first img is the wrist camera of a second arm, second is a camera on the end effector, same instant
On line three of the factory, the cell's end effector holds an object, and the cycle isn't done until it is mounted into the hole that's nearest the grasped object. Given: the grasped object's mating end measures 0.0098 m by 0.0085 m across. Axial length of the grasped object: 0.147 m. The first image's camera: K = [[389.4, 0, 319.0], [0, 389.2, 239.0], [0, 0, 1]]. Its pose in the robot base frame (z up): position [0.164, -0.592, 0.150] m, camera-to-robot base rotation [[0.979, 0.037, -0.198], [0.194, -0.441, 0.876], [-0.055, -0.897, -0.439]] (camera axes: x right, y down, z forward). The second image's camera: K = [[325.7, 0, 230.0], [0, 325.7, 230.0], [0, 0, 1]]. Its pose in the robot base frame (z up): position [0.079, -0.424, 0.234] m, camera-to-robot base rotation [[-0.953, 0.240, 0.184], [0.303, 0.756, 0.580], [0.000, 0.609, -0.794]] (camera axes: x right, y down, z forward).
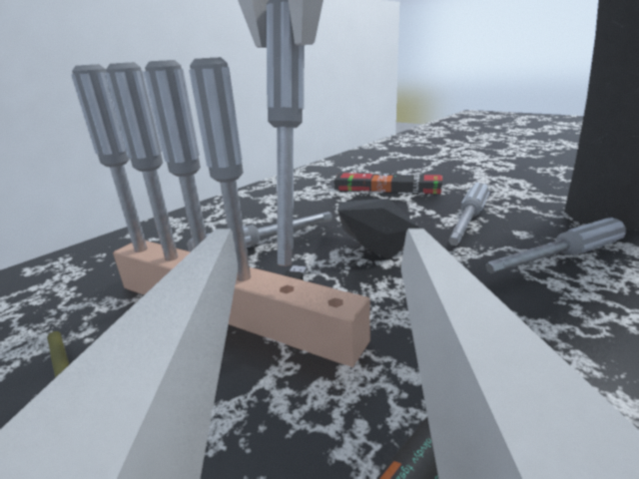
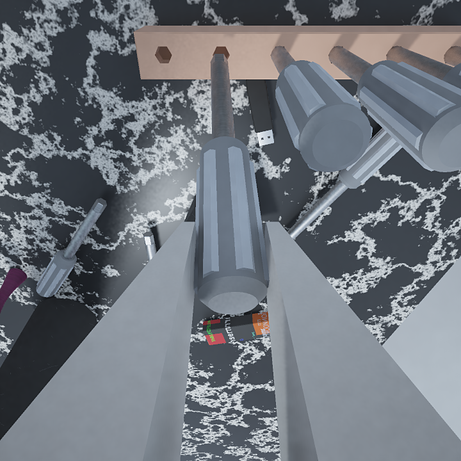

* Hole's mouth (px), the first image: (286, 289)
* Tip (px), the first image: (285, 264)
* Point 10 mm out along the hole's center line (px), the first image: (285, 275)
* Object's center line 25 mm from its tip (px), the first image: (285, 224)
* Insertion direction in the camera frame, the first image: [0.05, 0.90, 0.44]
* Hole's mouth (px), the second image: (221, 55)
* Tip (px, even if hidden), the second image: (219, 61)
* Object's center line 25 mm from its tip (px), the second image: (220, 83)
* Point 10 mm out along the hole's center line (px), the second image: (220, 58)
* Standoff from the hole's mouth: 18.7 mm
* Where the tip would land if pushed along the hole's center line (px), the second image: (220, 55)
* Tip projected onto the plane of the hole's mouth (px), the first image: (287, 289)

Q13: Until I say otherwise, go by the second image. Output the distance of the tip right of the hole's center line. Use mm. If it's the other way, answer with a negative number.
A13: -0.7

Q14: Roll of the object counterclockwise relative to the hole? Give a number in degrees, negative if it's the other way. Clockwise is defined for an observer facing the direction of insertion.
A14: 0

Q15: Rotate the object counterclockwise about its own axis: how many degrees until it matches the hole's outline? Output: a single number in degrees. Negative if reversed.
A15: 0

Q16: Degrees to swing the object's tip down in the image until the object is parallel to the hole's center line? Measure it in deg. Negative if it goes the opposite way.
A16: 14

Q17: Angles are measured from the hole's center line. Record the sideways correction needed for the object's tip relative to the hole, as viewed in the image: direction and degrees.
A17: Right, 3°

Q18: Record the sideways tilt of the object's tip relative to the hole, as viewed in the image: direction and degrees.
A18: Left, 3°
